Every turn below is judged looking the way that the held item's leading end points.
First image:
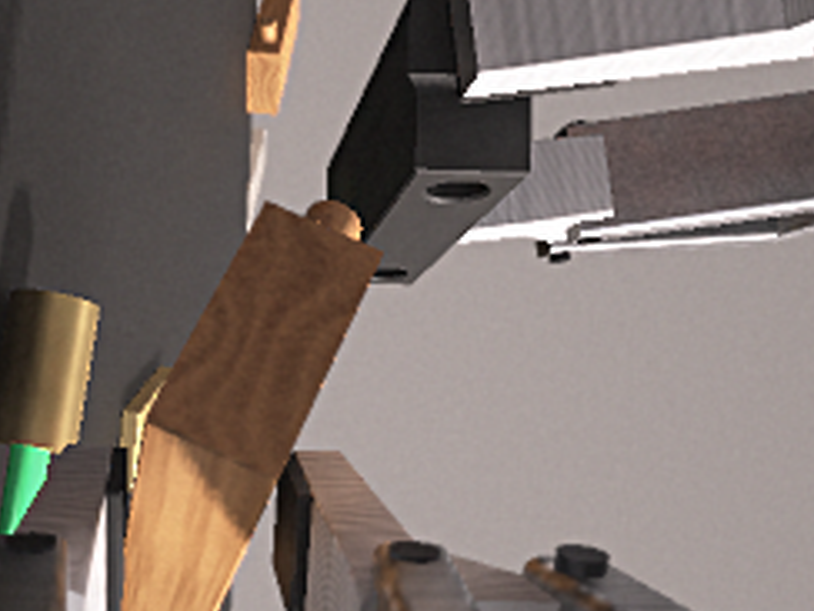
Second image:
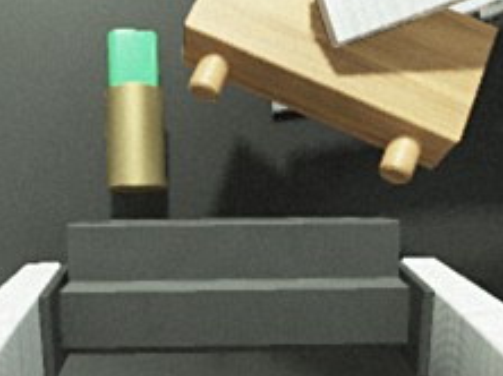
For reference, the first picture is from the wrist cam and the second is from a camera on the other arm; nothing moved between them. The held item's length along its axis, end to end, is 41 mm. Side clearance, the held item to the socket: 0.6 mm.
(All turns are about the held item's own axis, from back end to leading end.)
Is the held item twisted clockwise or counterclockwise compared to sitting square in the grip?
clockwise
